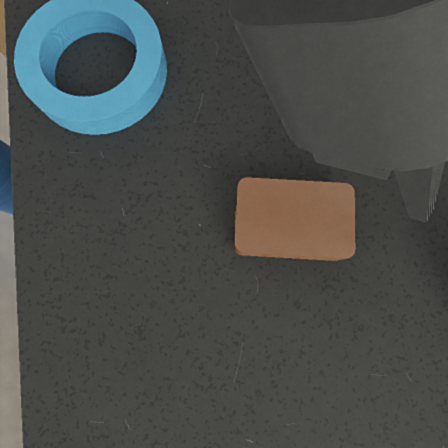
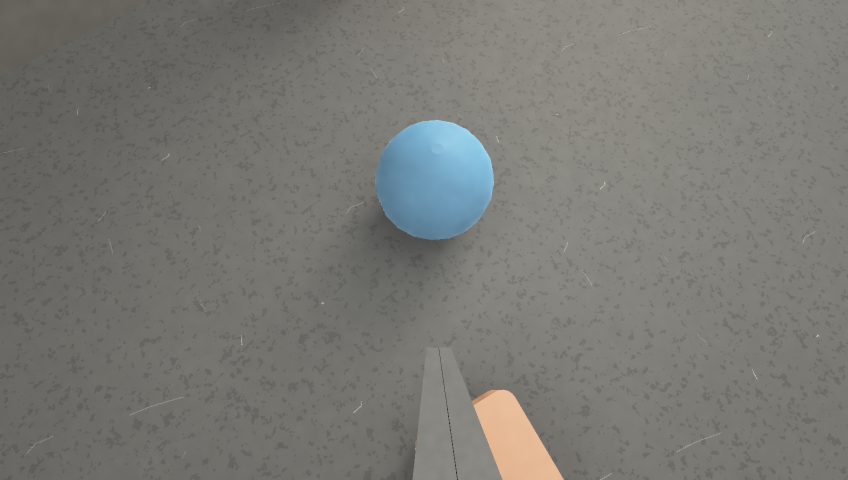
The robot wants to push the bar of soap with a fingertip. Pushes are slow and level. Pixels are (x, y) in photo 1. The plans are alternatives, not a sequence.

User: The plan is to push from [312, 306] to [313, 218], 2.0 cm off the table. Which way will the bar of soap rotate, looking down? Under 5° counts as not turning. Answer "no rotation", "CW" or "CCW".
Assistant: CCW

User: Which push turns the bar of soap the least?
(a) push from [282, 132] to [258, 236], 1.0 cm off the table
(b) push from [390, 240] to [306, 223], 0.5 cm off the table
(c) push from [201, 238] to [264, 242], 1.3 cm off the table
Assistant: (b)

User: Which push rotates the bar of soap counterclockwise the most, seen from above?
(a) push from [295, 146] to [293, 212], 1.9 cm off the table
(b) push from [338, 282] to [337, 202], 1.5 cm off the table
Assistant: (b)

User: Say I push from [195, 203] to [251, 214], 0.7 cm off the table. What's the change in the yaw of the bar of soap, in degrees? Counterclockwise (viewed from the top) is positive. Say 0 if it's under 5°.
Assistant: 0

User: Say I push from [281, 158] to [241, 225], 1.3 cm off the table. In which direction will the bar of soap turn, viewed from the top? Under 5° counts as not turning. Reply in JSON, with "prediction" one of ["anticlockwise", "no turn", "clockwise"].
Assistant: {"prediction": "anticlockwise"}

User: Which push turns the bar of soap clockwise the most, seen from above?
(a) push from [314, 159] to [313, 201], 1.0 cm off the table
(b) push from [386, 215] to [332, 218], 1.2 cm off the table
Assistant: (a)
